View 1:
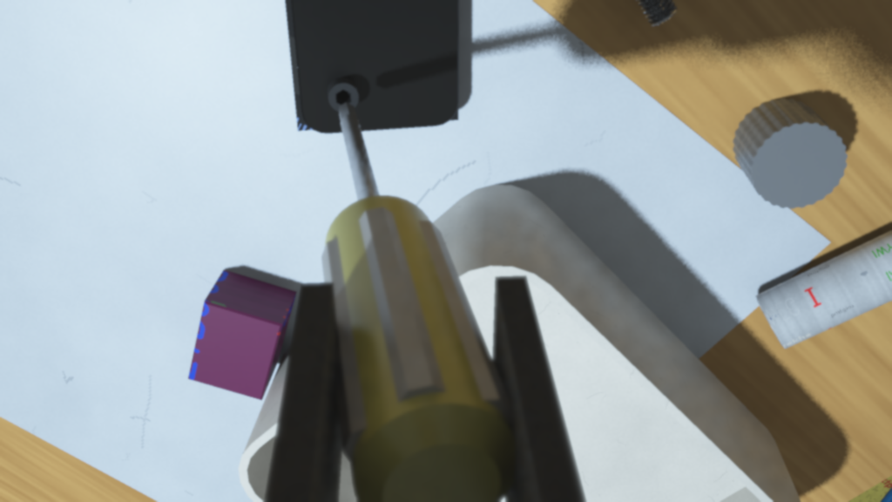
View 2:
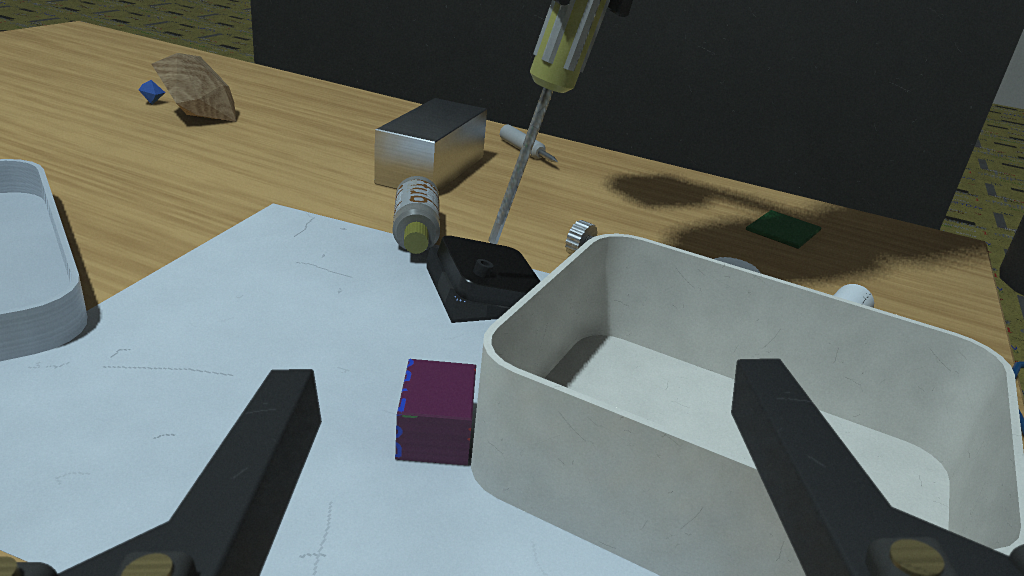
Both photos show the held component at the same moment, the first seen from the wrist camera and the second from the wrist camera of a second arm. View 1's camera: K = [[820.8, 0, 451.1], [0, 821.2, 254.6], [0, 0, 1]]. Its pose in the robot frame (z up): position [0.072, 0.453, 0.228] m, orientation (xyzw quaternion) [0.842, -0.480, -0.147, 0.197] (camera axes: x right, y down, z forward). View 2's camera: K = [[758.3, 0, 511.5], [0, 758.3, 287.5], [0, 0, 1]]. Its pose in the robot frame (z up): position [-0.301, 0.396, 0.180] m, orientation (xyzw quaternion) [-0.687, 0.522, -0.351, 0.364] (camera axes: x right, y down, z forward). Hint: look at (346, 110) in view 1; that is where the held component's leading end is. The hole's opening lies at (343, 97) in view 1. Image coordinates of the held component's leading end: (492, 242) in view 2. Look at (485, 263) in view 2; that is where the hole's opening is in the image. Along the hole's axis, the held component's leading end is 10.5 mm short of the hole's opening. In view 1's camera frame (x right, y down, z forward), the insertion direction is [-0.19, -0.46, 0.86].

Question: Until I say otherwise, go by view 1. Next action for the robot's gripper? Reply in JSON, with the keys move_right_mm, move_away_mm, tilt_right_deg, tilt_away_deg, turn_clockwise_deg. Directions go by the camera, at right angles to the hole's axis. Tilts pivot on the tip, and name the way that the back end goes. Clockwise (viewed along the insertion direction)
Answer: {"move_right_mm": 0.0, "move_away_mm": 0.1, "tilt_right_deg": 0, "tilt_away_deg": 0, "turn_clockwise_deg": 0}
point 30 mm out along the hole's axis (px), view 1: (353, 137)
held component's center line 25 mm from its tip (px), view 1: (355, 145)
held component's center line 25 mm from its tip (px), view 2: (511, 191)
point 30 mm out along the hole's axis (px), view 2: (507, 203)
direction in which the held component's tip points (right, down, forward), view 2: [-0.33, 0.86, 0.40]
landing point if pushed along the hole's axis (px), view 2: (484, 263)
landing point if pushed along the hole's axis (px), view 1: (343, 97)
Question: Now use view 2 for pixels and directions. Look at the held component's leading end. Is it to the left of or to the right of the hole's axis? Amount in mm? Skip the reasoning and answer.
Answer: 0 mm
